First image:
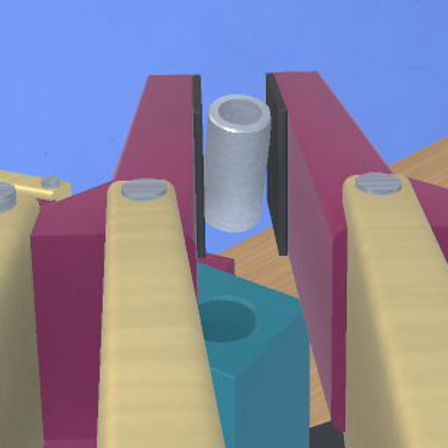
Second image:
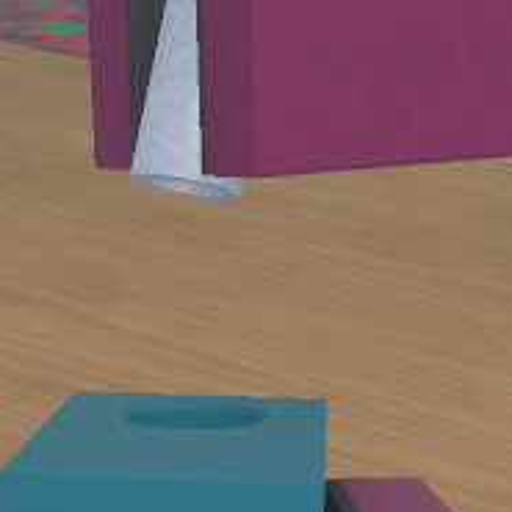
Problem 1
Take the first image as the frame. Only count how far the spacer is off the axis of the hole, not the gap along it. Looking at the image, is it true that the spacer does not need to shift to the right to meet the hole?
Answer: Yes

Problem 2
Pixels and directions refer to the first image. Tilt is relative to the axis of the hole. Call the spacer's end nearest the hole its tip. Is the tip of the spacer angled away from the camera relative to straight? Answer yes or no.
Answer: yes

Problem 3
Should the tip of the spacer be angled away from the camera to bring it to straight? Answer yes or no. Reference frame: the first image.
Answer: no

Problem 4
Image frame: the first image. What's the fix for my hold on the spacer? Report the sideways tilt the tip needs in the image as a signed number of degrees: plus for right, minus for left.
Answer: 5°

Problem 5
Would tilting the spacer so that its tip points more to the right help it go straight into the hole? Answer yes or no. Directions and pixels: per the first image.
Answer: yes
